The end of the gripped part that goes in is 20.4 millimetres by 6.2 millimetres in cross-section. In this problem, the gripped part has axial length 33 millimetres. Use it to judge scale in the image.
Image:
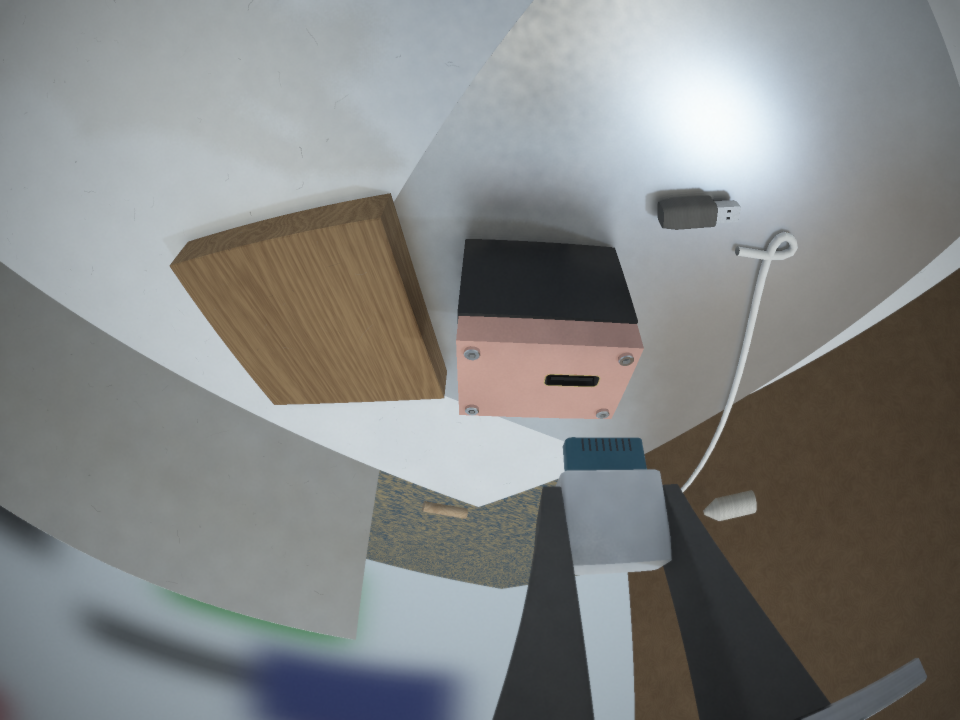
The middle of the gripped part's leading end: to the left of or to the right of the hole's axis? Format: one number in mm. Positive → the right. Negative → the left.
7.0
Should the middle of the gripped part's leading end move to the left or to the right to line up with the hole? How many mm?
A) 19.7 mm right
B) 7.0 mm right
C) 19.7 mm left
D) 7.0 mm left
D
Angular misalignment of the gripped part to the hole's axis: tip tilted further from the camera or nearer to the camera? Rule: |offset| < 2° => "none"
none
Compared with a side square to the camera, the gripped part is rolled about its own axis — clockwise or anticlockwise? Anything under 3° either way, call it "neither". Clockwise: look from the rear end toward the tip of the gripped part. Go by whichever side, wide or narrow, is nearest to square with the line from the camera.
clockwise
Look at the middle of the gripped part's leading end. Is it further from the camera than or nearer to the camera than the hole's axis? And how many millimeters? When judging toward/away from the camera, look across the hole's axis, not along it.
34.1 mm nearer
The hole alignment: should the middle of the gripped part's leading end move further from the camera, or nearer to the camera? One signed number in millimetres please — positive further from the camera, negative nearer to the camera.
34.1
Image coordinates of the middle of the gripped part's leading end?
(602, 443)
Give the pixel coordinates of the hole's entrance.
(572, 380)
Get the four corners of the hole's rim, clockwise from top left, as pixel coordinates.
(546, 374), (600, 376), (596, 386), (543, 385)
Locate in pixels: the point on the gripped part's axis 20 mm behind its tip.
(611, 517)
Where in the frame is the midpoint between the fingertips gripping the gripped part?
(607, 501)
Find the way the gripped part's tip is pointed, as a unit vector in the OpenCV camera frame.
[0.04, -0.77, 0.64]
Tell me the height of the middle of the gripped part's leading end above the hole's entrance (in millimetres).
46.2
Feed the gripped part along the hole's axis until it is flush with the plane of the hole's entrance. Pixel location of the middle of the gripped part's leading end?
(582, 315)
